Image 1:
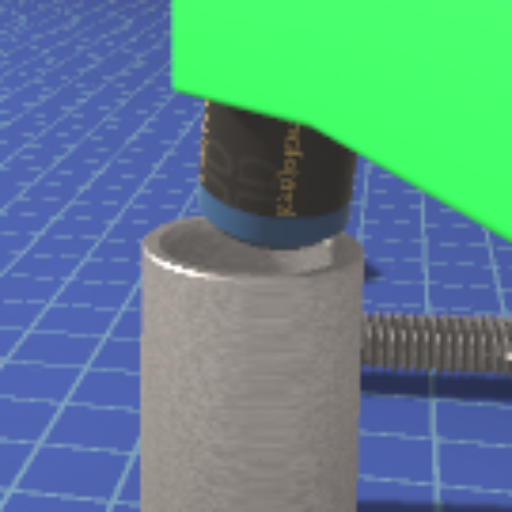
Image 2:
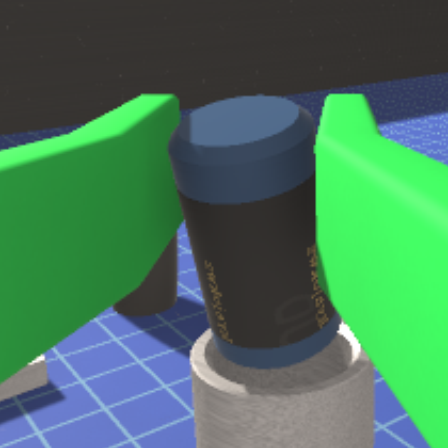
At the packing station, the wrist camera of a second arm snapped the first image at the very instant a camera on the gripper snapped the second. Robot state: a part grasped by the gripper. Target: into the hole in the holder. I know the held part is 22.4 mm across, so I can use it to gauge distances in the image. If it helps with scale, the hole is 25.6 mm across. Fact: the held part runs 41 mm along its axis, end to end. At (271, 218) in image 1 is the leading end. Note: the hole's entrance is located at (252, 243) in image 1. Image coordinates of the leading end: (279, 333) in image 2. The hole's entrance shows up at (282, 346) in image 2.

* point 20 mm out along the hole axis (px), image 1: (254, 112)
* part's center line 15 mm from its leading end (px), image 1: (281, 125)
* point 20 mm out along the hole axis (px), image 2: (279, 243)
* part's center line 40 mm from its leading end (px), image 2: (239, 124)
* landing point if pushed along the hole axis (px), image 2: (280, 358)
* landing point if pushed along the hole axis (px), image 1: (271, 250)
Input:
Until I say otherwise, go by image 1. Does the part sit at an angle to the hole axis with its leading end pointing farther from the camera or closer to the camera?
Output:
farther
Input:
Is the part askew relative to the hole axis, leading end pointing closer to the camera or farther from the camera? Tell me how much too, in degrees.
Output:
farther, 12°
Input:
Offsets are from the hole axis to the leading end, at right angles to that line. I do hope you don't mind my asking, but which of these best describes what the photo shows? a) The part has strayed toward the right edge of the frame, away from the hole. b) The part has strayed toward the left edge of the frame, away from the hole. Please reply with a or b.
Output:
a
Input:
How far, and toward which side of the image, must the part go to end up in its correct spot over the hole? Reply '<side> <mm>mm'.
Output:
left 2.8mm
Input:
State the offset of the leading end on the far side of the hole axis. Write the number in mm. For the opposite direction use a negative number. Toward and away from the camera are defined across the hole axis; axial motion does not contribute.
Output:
-3.0
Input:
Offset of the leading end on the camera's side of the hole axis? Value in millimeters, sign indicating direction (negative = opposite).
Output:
3.0
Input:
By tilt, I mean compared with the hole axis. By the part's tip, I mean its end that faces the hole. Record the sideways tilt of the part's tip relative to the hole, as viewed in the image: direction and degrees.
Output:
Left, 4°
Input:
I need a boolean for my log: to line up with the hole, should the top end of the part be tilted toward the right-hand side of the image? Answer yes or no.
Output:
no
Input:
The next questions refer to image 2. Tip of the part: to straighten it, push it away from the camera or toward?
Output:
Toward
